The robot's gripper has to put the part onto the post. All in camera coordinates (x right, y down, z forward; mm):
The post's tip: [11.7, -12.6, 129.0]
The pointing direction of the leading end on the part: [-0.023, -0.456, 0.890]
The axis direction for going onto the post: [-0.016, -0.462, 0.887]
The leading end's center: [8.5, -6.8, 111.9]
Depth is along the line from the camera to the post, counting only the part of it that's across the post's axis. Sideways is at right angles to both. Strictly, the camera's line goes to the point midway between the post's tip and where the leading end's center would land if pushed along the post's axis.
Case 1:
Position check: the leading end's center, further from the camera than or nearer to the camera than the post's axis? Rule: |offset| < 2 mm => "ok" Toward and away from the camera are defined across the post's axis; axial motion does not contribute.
nearer
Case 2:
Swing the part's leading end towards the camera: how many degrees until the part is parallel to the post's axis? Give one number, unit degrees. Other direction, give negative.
0
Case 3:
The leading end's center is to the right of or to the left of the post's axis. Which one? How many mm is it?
2.7 mm left
